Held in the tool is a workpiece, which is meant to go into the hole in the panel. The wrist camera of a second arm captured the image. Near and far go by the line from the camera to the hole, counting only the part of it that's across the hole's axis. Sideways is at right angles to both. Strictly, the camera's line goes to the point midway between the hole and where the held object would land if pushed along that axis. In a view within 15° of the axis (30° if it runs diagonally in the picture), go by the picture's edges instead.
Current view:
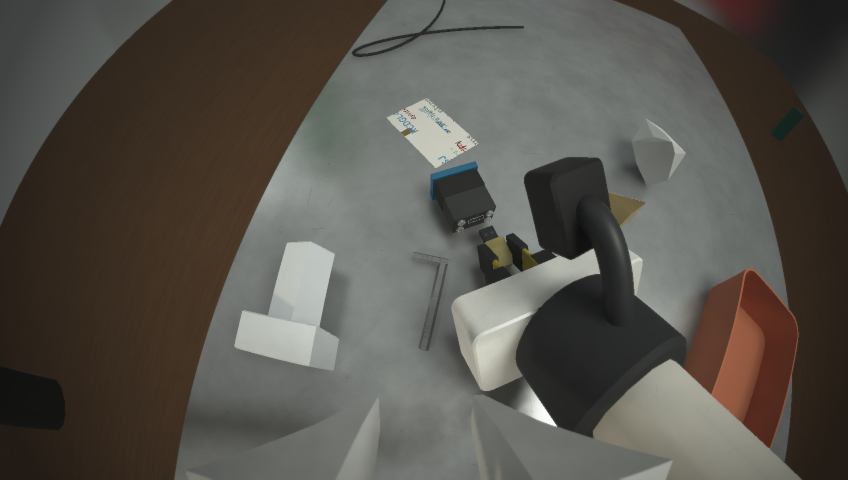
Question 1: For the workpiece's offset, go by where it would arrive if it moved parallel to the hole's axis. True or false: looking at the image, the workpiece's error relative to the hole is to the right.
True
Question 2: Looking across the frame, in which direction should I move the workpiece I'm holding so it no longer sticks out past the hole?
To the left.
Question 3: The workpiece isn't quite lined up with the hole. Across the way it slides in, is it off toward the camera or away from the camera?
away
